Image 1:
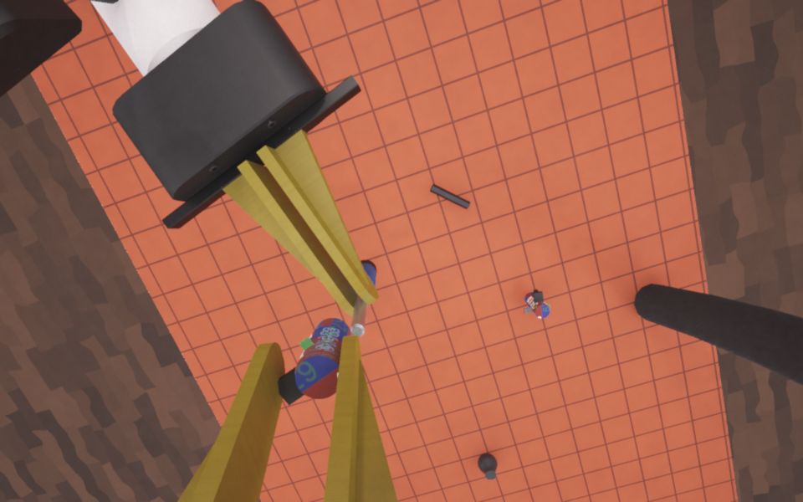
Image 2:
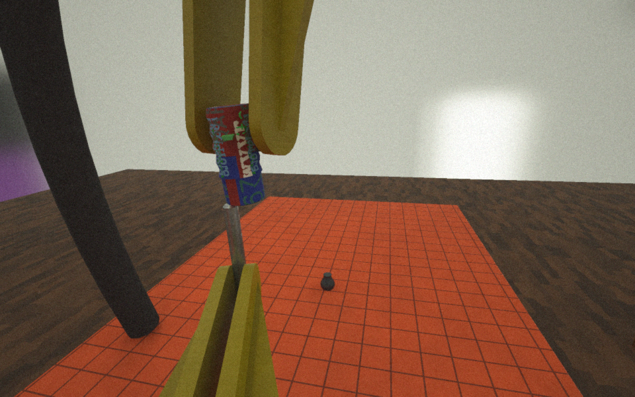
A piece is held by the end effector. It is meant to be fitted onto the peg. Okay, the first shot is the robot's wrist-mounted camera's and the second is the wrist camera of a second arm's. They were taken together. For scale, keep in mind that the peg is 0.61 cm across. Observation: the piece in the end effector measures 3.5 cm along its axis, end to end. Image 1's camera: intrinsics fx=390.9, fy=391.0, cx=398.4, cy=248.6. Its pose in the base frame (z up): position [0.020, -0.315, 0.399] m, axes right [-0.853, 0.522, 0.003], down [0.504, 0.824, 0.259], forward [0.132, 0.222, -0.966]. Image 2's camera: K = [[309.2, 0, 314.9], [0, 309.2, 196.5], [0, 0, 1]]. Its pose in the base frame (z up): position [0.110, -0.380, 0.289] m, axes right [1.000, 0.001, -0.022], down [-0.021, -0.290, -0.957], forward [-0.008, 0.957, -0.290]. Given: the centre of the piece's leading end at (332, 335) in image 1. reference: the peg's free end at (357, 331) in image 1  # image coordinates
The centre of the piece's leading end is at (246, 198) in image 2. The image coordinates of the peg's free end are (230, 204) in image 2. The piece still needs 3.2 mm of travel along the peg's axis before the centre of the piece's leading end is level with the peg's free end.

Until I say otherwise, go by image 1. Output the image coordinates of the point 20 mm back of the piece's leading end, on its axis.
(325, 356)
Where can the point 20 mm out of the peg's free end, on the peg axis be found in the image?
(353, 355)
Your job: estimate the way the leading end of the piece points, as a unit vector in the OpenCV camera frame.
[-0.04, -0.17, 0.99]
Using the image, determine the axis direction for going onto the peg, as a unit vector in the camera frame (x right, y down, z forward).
[-0.04, -0.24, 0.97]
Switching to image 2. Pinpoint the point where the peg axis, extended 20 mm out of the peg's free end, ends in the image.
(222, 155)
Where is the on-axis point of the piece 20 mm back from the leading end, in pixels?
(236, 148)
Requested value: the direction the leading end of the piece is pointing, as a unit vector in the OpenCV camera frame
[0.10, 0.93, 0.35]
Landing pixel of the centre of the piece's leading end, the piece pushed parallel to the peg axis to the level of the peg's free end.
(247, 206)
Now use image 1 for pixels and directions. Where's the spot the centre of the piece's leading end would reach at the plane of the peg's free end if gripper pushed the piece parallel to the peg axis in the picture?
(333, 331)
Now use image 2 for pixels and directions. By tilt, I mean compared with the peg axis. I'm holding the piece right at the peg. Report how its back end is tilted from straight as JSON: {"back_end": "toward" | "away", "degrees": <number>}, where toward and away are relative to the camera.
{"back_end": "toward", "degrees": 3}
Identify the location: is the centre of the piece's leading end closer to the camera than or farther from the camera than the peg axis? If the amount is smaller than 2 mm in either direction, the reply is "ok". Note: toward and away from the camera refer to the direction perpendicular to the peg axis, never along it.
closer
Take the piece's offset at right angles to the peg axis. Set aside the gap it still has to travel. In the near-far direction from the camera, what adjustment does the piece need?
Move it farther from the camera.
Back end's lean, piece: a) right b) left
b
